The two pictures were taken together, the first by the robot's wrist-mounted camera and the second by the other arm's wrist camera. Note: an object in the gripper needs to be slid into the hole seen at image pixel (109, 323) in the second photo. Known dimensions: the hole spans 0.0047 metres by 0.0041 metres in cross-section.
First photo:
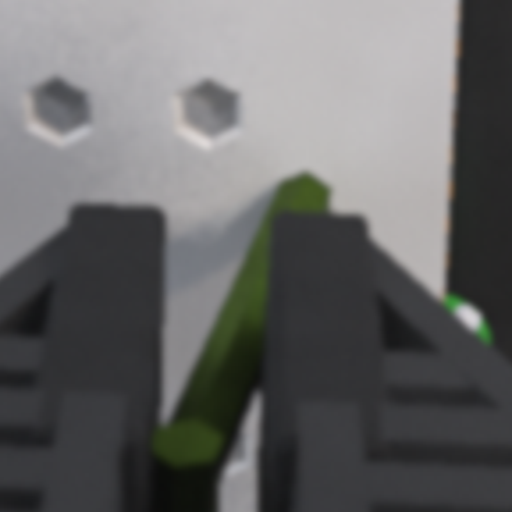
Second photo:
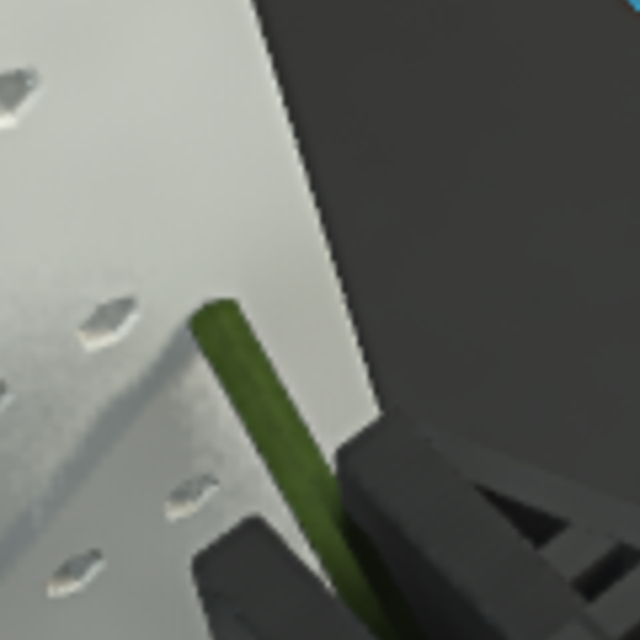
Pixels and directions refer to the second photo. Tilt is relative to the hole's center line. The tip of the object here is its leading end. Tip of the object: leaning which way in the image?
Right
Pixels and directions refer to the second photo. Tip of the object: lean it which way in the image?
Left
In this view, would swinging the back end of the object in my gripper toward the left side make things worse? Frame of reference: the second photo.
Yes
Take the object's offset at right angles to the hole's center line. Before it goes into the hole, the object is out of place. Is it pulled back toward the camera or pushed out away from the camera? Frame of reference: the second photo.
Pushed out
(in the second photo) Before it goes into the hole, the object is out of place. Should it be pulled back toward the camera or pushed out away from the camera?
Pulled back
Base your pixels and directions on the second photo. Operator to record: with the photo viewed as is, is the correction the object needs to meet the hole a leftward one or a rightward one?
Leftward
